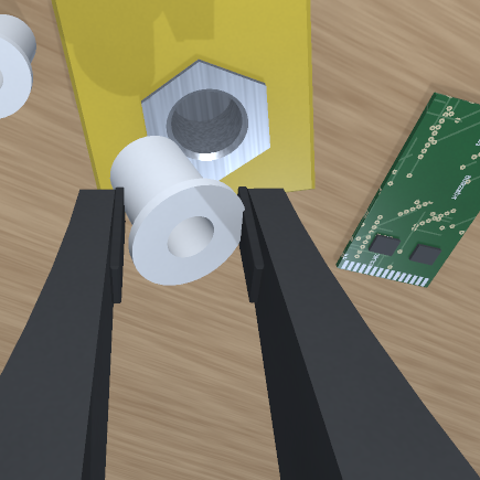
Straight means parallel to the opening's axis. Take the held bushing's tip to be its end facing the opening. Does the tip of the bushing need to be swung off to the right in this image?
Yes.
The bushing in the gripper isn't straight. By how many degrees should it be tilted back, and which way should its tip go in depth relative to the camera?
3.7°, tip away from the camera
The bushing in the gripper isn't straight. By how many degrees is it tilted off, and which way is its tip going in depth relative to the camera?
3.7°, tip toward the camera
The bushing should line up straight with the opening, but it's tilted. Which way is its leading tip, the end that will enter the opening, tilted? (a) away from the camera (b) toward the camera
b
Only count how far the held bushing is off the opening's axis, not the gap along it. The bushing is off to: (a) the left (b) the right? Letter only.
a
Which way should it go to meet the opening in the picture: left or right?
Right
